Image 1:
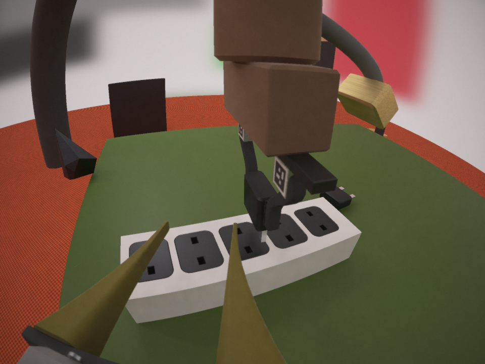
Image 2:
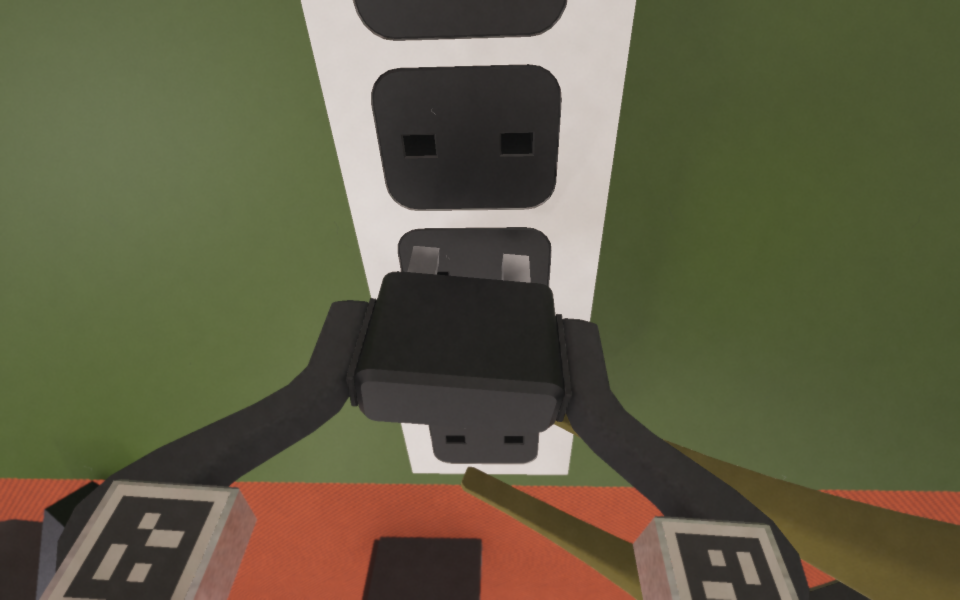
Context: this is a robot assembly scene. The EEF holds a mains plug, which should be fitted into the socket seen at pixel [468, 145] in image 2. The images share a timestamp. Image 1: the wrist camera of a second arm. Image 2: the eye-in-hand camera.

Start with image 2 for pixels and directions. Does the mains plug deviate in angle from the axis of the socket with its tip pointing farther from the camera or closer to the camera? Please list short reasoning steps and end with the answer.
If it were straight, the mains plug would be seen about 34° from end-on
It's seen about 38° from end-on
Its tail end leans 38 - 34 = 4° farther from the camera, so its tip points closer to the camera
=> closer
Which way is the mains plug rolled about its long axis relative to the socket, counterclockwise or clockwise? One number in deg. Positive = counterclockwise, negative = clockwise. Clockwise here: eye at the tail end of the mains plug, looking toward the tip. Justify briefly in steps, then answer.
Across its tip, its midline runs from (414, 251) to (527, 261)
Matched to the socket, that would run from (414, 256) to (528, 255)
So it's rolled about 7° clockwise
=> -7
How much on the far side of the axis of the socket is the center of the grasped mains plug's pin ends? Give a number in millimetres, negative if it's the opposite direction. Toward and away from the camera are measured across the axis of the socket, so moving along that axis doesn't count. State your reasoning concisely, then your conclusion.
Image 2: tip at (471, 256), socket at (468, 145)
Image 1: tip at (257, 230), socket at (283, 229)
Let g be the gap along the axis, d the offset away from image 2's camera, and s the offset to the right in image 2
s ≈ 3.8 mm
In image 2 it looks 25.6 mm out along the axis: 0.36 g + 0.93 d - 0.04 s = 25.6
In image 1 it looks -5.0 mm out along the axis: 0.76 g - 0.32 d - 0.57 s = -5.0
Solving: g = 6.8 mm, d = 25.1 mm
=> +25.1
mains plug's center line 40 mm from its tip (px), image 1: (260, 189)
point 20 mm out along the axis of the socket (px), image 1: (287, 211)
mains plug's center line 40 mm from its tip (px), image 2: (460, 386)
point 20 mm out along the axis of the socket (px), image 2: (461, 184)
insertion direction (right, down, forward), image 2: [0.03, -0.64, 0.77]
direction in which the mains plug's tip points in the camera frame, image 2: [0.03, -0.69, 0.73]
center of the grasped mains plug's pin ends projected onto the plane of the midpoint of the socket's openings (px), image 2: (472, 241)
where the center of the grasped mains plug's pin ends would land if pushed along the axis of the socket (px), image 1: (256, 236)
